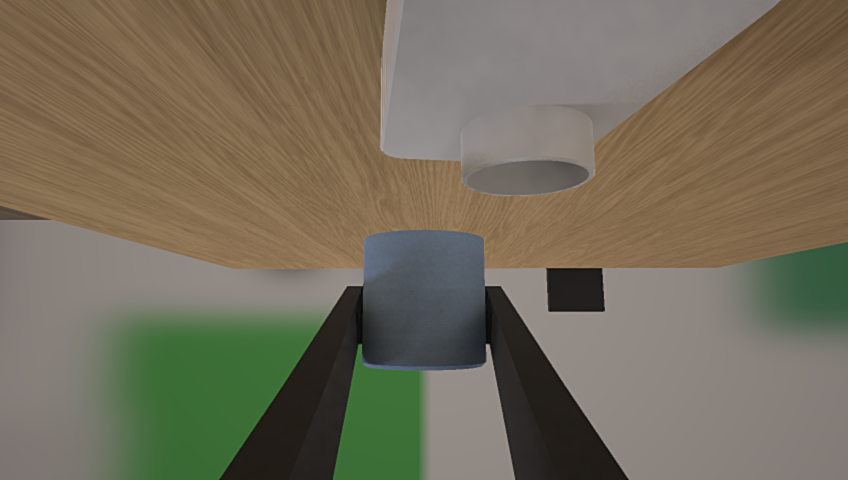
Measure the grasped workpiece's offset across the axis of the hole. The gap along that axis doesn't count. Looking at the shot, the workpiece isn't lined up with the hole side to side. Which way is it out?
Left
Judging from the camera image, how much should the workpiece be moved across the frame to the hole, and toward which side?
27.2 mm toward the right
